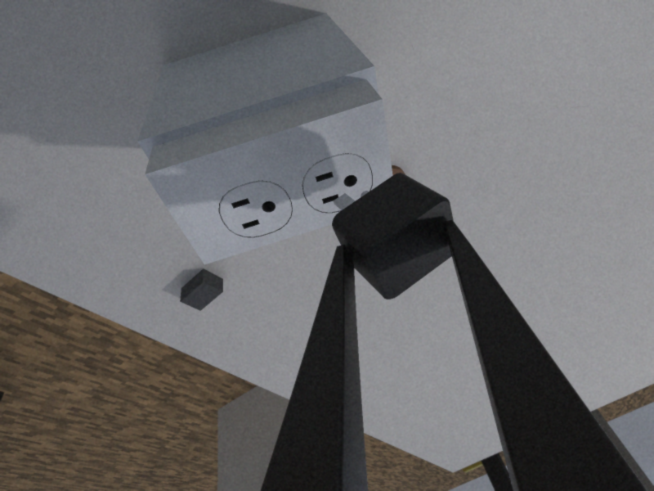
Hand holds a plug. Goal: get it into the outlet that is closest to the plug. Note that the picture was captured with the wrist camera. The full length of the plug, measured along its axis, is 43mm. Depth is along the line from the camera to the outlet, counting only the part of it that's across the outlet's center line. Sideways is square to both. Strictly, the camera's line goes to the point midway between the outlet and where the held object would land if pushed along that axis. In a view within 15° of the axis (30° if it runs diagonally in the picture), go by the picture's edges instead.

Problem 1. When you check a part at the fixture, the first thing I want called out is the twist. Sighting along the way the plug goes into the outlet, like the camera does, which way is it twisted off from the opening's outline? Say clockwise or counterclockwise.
counterclockwise
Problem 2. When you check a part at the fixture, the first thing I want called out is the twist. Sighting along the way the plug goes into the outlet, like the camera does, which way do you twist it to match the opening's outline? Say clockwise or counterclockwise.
clockwise
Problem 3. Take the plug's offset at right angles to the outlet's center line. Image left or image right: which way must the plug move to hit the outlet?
Image left
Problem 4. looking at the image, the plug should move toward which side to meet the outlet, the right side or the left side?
the left side
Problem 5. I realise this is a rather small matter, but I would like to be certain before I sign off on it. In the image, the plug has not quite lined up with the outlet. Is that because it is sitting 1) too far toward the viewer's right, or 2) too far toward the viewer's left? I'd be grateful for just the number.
1
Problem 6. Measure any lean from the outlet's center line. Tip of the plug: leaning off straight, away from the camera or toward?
Away
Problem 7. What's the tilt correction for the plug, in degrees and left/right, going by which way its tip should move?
18° right
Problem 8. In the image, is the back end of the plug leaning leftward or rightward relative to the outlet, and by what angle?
Rightward, 18°
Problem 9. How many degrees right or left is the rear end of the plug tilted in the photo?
18° right.
